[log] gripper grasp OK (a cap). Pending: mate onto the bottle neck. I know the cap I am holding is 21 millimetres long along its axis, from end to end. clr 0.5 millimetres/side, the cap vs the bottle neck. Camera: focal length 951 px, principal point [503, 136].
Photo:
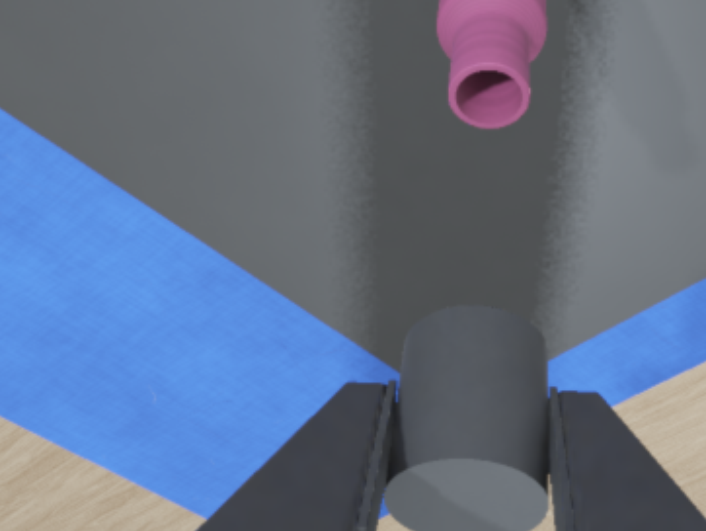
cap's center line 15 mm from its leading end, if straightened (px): [471, 456]
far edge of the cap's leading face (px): [474, 392]
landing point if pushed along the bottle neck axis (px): [486, 117]
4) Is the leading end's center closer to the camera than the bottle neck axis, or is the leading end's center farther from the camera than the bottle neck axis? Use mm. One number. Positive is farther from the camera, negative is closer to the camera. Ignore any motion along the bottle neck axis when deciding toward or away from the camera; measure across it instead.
4
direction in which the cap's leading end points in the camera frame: [0.03, -0.65, 0.76]
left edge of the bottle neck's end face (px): [447, 95]
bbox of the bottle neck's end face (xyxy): [448, 63, 529, 129]
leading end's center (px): [476, 350]
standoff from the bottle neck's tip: 48 mm
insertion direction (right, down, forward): [0.01, -0.63, 0.78]
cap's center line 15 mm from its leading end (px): [469, 458]
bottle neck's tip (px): [489, 97]
